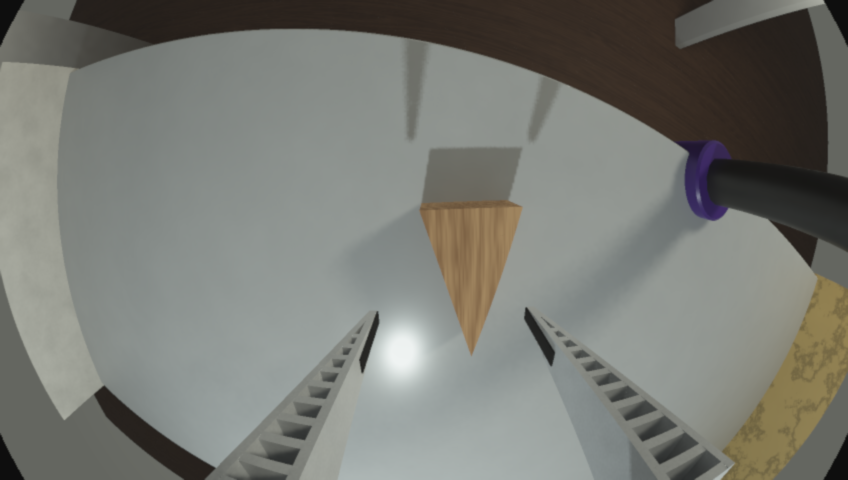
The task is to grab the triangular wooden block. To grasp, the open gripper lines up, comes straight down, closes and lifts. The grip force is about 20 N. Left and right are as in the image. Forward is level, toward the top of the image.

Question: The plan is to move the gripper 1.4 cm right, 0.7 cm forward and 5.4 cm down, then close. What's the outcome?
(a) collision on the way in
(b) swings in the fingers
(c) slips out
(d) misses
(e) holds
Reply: d

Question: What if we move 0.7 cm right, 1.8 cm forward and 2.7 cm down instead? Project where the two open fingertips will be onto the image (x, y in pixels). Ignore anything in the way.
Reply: (396, 268) and (525, 265)

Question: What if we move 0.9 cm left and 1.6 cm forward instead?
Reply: (360, 288) and (511, 285)

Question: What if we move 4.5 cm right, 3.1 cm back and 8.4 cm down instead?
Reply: (451, 300) and (540, 296)

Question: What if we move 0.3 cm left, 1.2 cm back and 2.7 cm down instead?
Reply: (382, 313) and (505, 310)

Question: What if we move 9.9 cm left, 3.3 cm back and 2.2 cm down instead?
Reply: (256, 331) and (355, 340)

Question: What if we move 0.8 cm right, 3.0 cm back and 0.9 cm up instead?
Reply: (395, 371) and (534, 365)

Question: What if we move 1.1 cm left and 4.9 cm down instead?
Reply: (375, 282) and (489, 280)

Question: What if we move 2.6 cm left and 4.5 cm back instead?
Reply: (343, 376) and (471, 378)
